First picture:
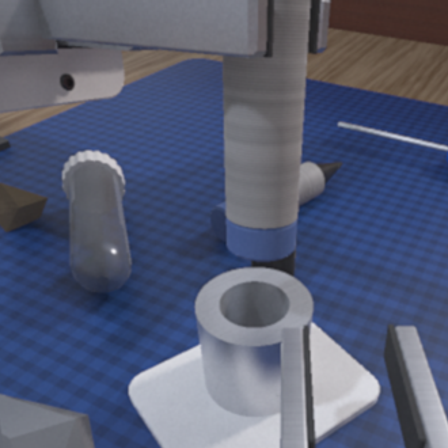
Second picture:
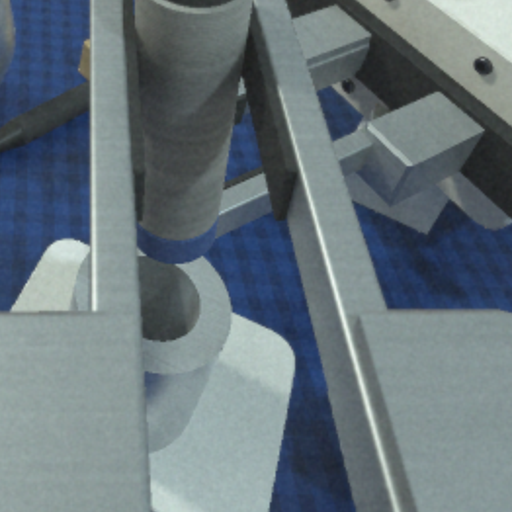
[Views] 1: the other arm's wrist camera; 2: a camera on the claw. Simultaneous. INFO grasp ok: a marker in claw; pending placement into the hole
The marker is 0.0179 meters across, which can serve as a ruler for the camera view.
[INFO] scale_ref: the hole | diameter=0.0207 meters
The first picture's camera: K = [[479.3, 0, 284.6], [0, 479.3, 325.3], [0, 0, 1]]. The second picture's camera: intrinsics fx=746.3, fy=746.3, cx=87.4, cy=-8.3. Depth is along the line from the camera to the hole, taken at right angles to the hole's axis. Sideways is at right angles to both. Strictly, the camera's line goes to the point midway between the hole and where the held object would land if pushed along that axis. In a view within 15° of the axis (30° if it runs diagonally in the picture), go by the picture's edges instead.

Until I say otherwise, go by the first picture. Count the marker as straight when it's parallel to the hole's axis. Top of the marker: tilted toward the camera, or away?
Away
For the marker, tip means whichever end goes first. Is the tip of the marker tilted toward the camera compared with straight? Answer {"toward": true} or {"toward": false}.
{"toward": true}
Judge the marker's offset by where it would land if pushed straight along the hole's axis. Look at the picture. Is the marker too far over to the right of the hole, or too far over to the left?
right
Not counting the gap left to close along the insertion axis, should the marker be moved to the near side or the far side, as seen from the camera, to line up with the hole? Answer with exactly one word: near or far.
far
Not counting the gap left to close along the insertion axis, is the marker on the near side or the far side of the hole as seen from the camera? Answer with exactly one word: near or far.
near
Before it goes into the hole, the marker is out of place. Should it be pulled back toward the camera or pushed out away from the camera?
Pushed out
